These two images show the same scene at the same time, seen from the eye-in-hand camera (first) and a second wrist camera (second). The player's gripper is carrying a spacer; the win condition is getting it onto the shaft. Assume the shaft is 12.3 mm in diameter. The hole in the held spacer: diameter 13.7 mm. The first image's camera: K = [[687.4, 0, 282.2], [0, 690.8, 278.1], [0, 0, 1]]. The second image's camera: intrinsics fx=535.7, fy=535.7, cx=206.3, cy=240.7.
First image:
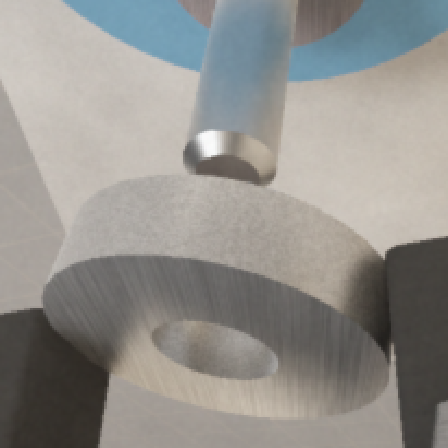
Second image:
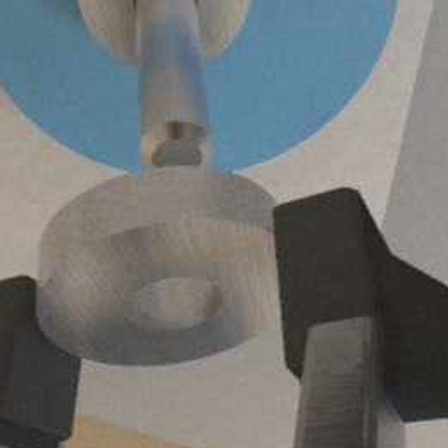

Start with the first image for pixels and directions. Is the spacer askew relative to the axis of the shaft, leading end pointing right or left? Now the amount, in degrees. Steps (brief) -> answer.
Leading end at (233, 280)
10 mm back along its center line: (212, 361)
If it were straight, that would be at (221, 361)
The difference has a component of 9.0 px left
At about 9.63 px/mm, that's 9.0 / 9.63 = 0.9 mm
Its rear end leans asin(0.9 / 10) = 5° that way, so its leading end points right
Final answer: right, 5°
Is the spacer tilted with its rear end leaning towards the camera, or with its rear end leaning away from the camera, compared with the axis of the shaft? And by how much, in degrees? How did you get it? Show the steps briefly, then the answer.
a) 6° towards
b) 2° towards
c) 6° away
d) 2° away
If it were straight, the spacer would be seen about 59° from end-on
It's seen about 61° from end-on
Its rear end leans 61 - 59 = 2° away from the camera, so its leading end points towards the camera
Final answer: d
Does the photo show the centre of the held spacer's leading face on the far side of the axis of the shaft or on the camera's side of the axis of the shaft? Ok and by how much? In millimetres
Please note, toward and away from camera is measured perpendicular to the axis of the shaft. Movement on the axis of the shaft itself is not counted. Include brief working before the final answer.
The first image: leading end at (233, 280), shaft at (227, 176)
The second image: leading end at (165, 254), shaft at (177, 158)
Let g be the gap along the axis, d the offset away from the first image's camera, and s the offset to the right in the first image
s ≈ 2.7 mm
In the first image it looks 11.1 mm out along the axis: 0.77 g + 0.64 d - 0.01 s = 11.1
In the second image it looks 14.0 mm out along the axis: 0.71 g - 0.7 d - 0.01 s = 14.0
Solving: g = 16.9 mm, d = -2.9 mm
Final answer: camera's side, 2.9 mm
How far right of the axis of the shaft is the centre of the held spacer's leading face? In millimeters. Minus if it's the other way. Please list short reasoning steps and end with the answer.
Leading end at (233, 280), shaft at (227, 176)
Gap along the axis ≈ 16.8 mm
Pushed straight on, it lands at (251, 165)
Its miss has a component of 21.6 px right
Scale that way ≈ 7.96 px/mm
Offset = 21.6 / 7.96 = 2.7 mm
Final answer: 2.7
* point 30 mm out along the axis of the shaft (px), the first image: (189, 397)
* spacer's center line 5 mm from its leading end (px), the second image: (170, 282)
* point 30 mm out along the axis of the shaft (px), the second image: (190, 324)
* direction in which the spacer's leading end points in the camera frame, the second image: [-0.18, -0.78, 0.60]
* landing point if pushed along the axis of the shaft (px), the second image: (161, 171)
